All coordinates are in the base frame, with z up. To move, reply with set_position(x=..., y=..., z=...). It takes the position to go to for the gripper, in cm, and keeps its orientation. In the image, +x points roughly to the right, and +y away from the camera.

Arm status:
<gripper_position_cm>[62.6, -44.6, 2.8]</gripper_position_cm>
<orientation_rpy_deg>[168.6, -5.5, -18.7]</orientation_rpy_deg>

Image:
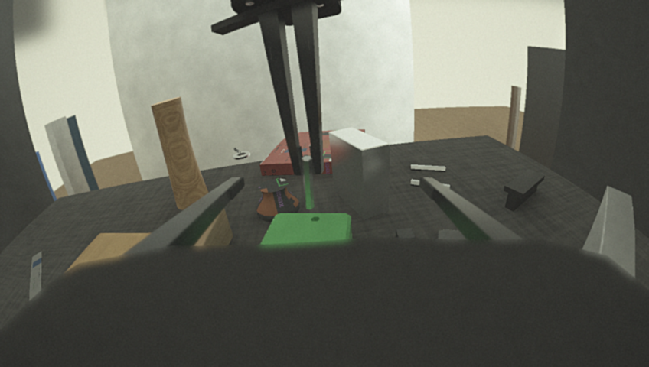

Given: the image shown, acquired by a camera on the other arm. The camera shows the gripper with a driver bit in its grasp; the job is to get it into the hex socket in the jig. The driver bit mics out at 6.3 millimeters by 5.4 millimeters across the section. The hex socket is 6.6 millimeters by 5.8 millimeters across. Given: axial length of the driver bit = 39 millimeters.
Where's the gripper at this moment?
[62.6, -44.6, 2.8]
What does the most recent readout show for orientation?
[168.6, -5.5, -18.7]
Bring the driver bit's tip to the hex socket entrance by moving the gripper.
set_position(x=62.9, y=-44.9, z=2.0)
